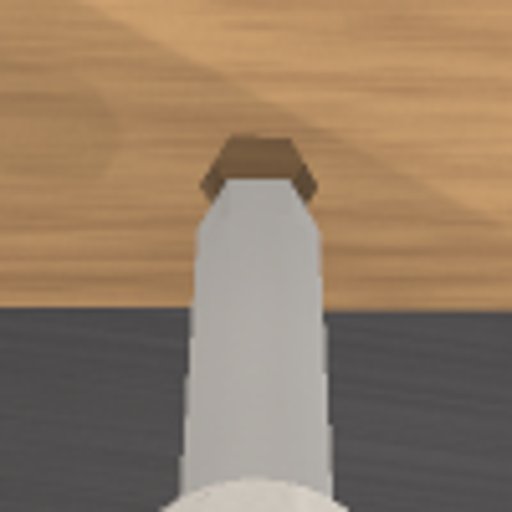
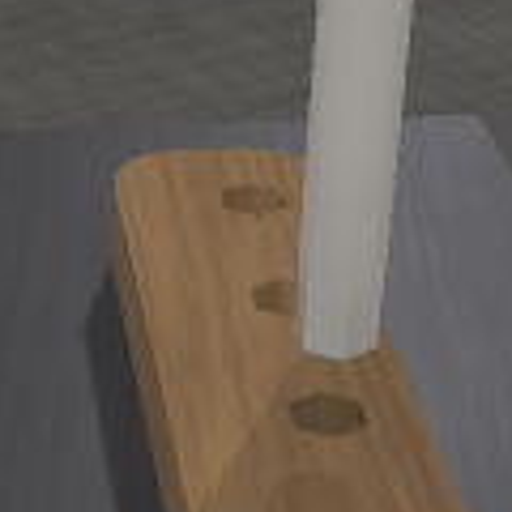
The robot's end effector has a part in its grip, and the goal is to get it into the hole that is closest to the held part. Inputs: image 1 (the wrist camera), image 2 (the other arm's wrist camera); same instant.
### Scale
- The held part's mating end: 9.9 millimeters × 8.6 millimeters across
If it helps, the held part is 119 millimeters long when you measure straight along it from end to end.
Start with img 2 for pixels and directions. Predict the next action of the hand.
It's lined up and straight, so slide it straight in.
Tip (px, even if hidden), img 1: x=258, y=226
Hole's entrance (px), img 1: x=259, y=186
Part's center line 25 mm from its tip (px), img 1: x=257, y=337
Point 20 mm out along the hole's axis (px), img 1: x=258, y=266
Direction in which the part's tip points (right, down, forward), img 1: [0.00, -0.34, 0.94]
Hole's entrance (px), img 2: x=327, y=414
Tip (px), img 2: x=335, y=341
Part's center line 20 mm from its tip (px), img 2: x=348, y=190
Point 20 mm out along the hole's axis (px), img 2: x=340, y=268
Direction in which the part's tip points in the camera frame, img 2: [0.02, 0.86, 0.51]
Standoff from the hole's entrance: 1.02 cm
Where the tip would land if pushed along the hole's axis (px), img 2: x=328, y=414
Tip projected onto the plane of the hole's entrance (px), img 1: x=258, y=187
